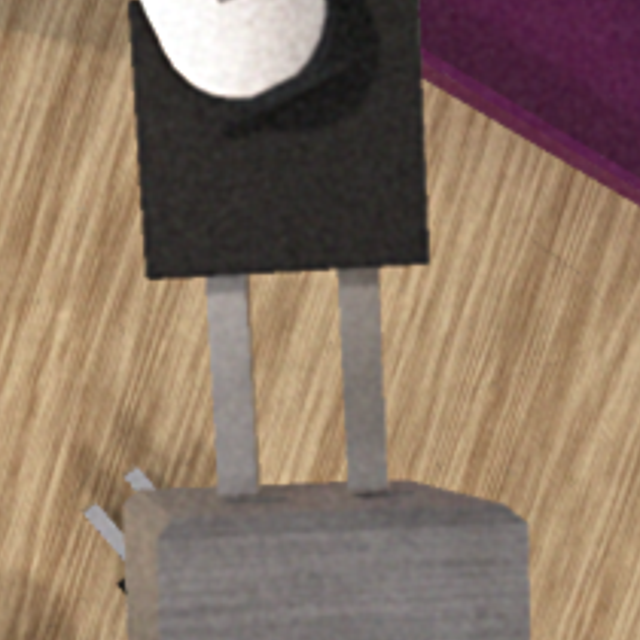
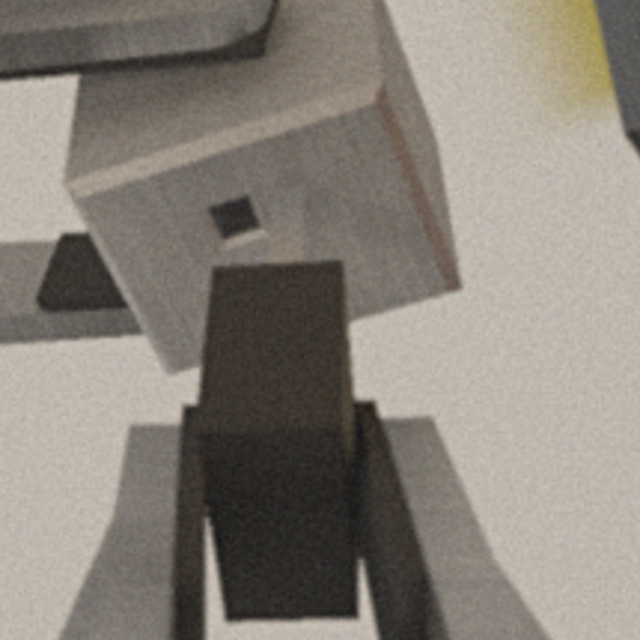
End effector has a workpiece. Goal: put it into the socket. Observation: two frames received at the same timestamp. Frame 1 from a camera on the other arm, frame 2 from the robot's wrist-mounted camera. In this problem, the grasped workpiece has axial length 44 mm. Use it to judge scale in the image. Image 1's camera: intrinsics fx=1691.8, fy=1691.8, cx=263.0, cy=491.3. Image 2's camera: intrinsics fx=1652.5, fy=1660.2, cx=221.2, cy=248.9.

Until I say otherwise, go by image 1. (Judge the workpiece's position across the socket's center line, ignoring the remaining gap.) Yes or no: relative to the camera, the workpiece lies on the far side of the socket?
Yes

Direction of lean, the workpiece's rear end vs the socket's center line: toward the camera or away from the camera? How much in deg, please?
3.0° toward

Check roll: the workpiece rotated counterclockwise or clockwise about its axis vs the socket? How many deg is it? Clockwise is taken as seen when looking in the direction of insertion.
15.0° clockwise

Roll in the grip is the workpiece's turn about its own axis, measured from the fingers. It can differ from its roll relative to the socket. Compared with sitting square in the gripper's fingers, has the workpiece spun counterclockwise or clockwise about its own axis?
counterclockwise

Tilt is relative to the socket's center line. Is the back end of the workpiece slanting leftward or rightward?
It slants leftward.

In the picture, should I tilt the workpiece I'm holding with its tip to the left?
Yes
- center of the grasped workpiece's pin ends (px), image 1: [304, 489]
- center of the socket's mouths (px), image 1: [325, 497]
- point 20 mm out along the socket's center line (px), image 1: [319, 273]
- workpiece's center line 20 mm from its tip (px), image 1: [292, 272]
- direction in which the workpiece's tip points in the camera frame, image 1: [0.06, 0.99, 0.12]
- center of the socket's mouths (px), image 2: [254, 262]
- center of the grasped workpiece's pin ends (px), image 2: [294, 244]
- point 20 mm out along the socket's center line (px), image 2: [255, 379]
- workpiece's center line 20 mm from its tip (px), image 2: [288, 359]
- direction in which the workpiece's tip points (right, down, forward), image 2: [0.07, -0.59, 0.80]
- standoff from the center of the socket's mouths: 0.4 mm
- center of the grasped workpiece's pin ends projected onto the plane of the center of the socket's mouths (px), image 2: [294, 242]
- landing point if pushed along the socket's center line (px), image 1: [304, 493]

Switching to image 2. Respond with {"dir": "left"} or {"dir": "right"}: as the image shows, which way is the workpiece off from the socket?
{"dir": "right"}

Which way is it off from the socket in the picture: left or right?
Right
